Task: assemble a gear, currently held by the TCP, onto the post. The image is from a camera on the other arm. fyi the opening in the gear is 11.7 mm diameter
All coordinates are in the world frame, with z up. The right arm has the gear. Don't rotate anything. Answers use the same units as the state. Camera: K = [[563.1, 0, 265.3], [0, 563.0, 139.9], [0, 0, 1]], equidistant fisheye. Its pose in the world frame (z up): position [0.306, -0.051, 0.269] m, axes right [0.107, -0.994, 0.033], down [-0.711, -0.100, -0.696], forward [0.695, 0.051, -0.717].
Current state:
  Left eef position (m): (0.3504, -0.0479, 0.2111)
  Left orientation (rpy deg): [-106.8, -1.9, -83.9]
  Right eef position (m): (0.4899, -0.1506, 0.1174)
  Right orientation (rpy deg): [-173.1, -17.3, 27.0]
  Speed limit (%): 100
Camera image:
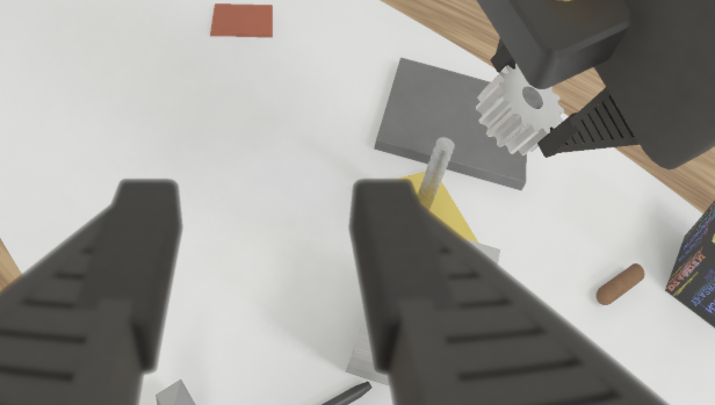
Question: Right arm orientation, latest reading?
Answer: [-173.1, -17.3, 27.0]
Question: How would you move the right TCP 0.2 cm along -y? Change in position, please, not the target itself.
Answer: (0.0000, -0.0020, 0.0000)
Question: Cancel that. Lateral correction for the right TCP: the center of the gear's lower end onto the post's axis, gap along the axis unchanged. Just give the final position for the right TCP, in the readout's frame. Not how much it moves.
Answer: (0.5128, -0.1335, 0.1174)
